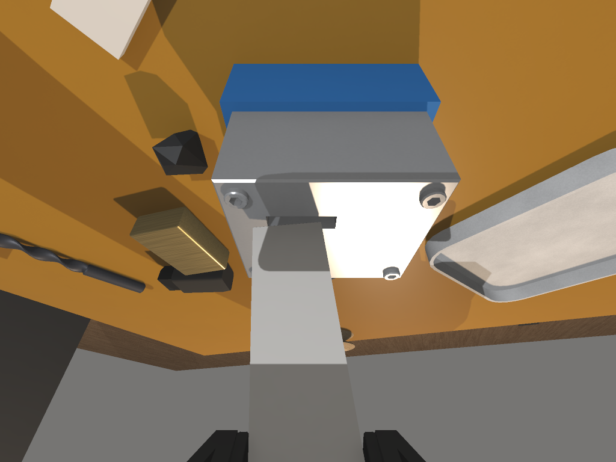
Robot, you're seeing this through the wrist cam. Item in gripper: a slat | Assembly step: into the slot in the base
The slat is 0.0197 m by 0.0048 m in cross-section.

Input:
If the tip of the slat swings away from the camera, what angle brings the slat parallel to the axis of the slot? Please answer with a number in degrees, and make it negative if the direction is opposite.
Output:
-1
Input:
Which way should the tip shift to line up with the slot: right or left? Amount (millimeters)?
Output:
right, 4.1 mm
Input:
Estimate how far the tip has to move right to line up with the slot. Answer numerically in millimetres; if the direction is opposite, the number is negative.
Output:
4.1
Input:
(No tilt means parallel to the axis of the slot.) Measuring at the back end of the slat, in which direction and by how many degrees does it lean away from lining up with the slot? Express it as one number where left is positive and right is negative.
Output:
-6°
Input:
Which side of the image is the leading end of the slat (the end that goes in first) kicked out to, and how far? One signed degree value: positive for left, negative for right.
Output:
6°
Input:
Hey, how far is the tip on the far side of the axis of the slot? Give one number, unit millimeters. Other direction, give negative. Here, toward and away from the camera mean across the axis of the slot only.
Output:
0.3
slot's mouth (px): (301, 222)
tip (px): (287, 229)
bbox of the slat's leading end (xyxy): [252, 221, 320, 237]
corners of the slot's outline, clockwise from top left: (265, 216), (337, 216), (335, 228), (268, 228)
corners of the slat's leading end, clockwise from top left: (252, 227), (320, 221), (320, 231), (255, 237)
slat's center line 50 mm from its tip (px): (305, 446)
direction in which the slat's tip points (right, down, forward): [-0.11, -0.78, 0.61]
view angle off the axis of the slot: 52°
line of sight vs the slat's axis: 52°
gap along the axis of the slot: 2.5 mm
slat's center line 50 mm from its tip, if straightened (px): (276, 448)
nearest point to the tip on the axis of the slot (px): (301, 229)
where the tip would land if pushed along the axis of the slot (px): (287, 222)
